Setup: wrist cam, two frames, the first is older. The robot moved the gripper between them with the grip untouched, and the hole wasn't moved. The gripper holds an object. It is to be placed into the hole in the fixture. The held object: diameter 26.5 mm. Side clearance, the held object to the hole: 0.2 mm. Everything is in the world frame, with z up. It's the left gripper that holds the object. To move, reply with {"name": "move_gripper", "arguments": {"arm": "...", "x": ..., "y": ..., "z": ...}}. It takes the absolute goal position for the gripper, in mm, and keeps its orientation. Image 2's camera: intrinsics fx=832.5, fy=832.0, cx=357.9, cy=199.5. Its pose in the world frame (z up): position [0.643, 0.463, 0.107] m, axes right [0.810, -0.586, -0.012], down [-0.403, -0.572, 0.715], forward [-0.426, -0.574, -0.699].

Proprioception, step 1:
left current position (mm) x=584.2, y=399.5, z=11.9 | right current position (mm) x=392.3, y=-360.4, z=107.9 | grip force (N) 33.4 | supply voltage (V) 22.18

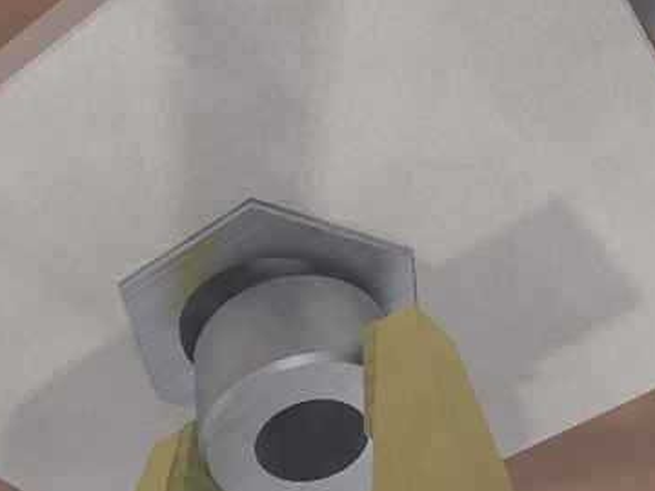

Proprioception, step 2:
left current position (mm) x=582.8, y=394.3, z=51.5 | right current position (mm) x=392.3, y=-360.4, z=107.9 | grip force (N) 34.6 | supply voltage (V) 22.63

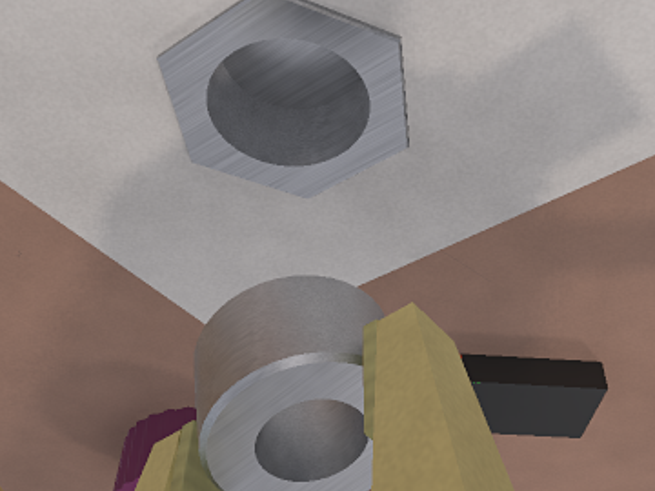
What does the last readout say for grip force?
34.6 N

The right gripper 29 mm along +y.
{"name": "move_gripper", "arguments": {"arm": "right", "x": 392.3, "y": -331.4, "z": 107.9}}
